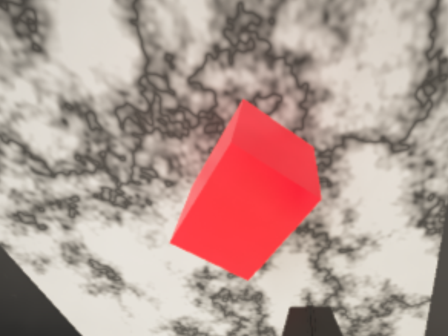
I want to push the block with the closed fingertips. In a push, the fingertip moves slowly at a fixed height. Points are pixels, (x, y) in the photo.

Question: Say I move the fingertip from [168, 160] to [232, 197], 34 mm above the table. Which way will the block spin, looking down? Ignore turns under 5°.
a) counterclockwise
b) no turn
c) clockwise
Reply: b
